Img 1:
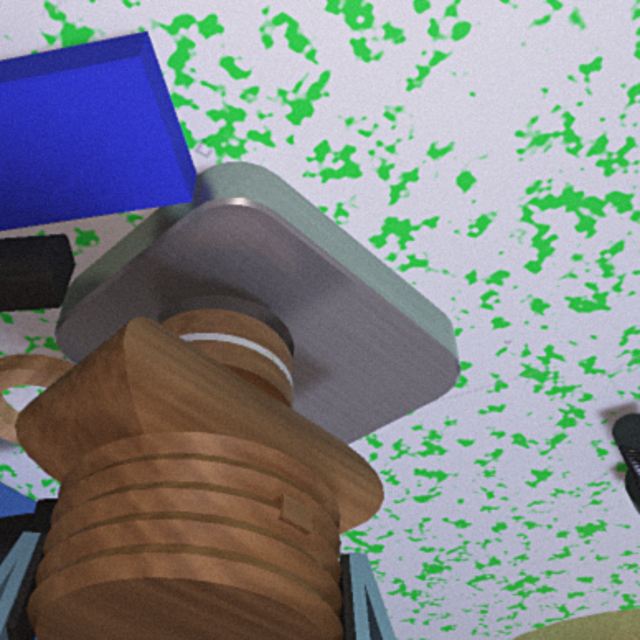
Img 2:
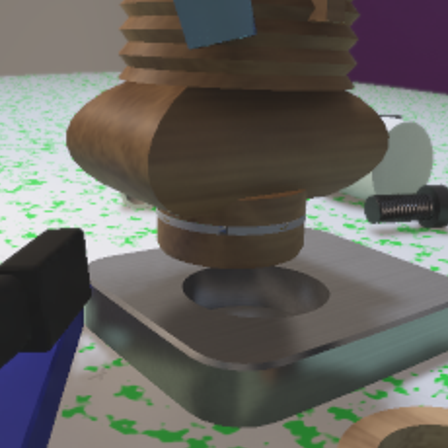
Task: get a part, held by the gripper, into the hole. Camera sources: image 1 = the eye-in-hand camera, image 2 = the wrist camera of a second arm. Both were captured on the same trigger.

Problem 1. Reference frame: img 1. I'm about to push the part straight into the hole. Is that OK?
No. Shift the part 5.9 mm away from the camera. Then guide it straight in.
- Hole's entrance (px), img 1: (220, 347)
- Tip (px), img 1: (216, 360)
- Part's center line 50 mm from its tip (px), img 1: (186, 619)
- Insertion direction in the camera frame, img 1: [0.06, -0.66, 0.75]
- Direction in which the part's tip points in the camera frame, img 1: [0.06, -0.65, 0.76]
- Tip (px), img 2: (229, 245)
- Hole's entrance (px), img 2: (256, 288)
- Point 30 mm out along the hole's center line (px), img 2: (265, 144)
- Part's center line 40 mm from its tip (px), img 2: (238, 46)
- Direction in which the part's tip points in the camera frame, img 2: [-0.05, 0.96, 0.26]
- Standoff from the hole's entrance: 8.6 mm
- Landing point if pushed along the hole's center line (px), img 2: (228, 285)
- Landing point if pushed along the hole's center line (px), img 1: (220, 327)
